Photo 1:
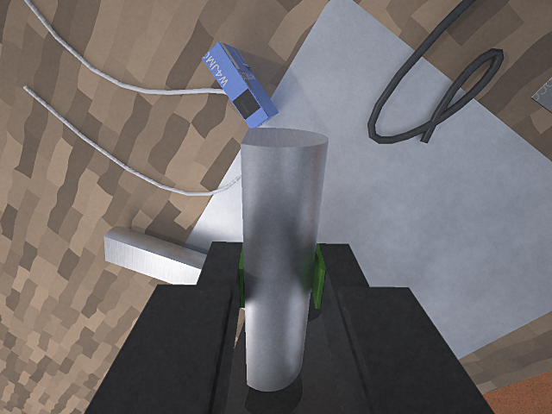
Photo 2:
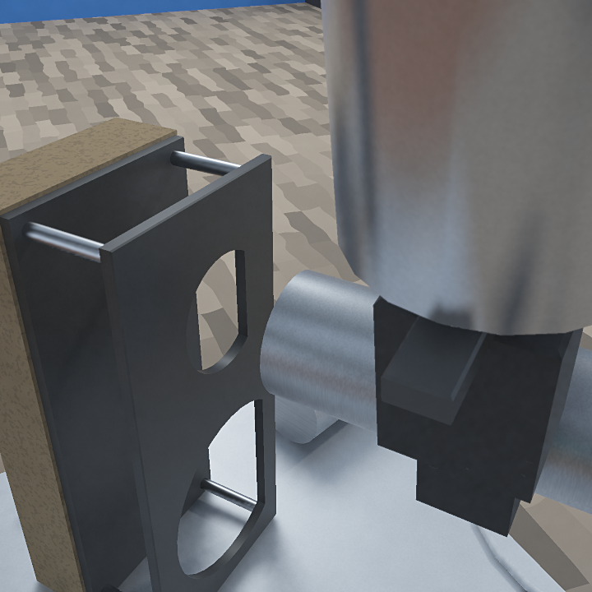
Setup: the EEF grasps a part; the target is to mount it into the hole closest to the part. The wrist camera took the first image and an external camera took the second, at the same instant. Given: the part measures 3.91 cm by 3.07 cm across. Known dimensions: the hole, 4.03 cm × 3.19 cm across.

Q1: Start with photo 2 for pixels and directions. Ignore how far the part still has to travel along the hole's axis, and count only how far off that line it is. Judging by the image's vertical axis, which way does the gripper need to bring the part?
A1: Down
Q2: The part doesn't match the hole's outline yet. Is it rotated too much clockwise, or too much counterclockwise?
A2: It's rotated too much counterclockwise.
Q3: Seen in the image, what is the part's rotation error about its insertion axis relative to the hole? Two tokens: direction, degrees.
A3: anticlockwise 12
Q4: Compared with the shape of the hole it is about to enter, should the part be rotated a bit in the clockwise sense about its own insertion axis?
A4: Yes
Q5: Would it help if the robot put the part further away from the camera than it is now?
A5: No
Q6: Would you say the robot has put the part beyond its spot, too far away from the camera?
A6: Yes
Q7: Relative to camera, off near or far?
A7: Far
